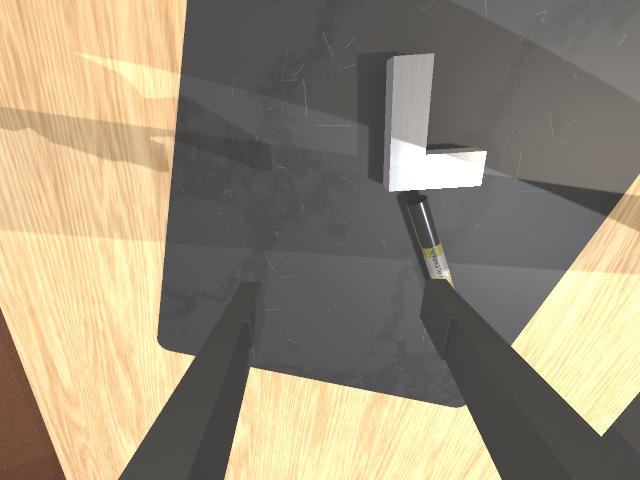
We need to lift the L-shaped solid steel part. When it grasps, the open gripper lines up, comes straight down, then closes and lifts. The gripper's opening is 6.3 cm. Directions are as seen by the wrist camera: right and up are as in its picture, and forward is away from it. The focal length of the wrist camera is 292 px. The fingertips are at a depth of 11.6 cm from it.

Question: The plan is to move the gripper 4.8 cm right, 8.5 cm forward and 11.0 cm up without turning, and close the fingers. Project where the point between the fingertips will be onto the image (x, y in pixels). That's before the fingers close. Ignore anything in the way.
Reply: (403, 114)

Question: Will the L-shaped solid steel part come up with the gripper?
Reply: Yes.

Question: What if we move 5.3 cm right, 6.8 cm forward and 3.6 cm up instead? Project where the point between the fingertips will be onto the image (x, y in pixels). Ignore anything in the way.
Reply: (418, 220)

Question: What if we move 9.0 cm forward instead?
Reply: (333, 273)

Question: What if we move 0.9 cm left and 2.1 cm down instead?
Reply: (319, 352)

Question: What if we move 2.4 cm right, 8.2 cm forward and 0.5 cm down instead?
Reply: (368, 282)

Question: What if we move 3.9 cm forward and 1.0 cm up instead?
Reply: (337, 266)

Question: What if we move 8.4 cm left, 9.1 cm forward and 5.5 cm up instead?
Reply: (215, 195)

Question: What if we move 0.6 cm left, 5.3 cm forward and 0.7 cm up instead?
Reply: (326, 269)

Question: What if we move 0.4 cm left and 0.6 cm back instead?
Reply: (333, 303)
